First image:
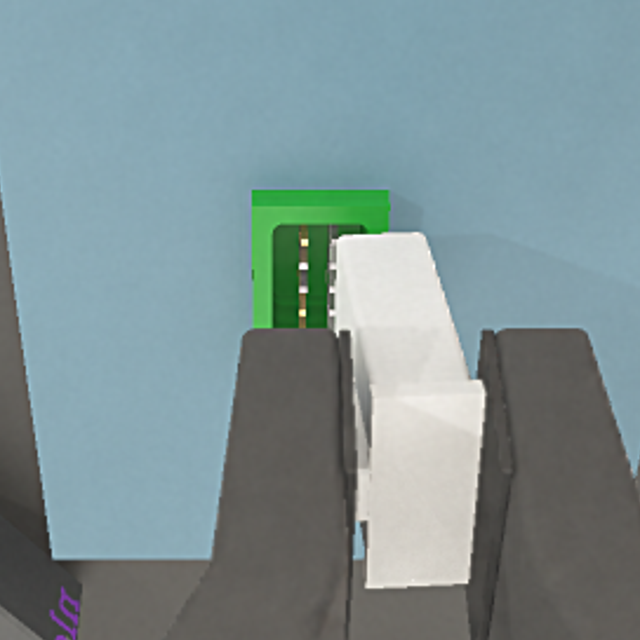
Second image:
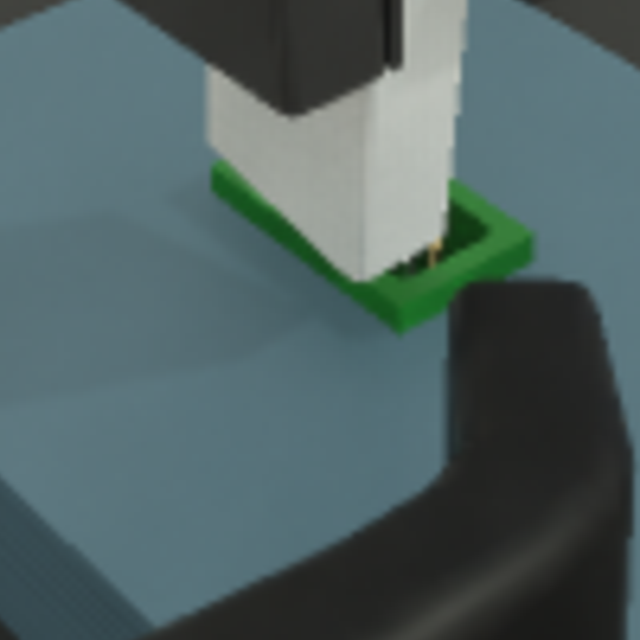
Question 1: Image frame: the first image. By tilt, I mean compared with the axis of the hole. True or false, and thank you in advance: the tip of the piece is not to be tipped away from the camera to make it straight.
True

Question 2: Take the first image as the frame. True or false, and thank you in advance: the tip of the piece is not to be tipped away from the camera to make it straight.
True

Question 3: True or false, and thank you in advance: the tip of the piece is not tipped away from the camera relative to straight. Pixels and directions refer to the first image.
False

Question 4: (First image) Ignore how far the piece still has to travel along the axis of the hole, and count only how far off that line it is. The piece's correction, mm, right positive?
-5.8 mm

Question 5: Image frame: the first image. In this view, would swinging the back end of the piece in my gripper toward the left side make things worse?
No

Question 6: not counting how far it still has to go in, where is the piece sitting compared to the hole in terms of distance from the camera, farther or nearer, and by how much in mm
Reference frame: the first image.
nearer, 1.4 mm

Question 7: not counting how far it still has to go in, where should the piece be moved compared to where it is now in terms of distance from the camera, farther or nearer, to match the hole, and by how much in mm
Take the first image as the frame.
farther, 1.4 mm

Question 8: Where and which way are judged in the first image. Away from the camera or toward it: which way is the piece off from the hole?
toward
